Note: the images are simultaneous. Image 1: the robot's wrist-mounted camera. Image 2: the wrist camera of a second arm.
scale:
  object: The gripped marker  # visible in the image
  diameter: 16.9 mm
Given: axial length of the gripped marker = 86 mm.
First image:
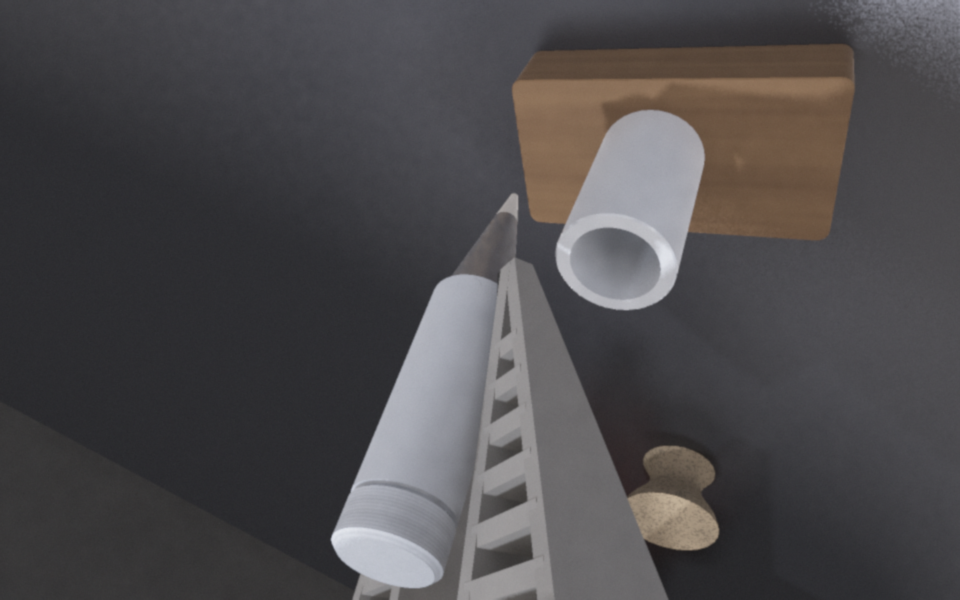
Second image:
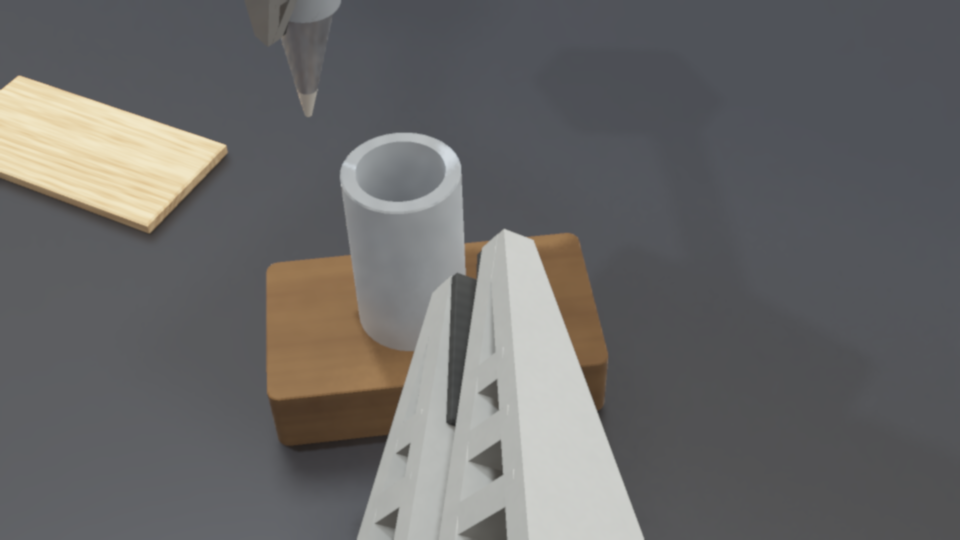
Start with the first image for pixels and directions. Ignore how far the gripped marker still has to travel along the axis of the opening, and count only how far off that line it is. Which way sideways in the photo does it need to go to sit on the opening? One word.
right
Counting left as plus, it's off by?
27 mm
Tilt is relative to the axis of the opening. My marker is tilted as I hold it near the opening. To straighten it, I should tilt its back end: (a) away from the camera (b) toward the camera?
b
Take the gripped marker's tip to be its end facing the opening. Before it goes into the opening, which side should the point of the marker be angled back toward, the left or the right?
It should be angled back toward the right.
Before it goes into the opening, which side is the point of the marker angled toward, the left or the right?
It's angled toward the left.
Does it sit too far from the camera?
No.
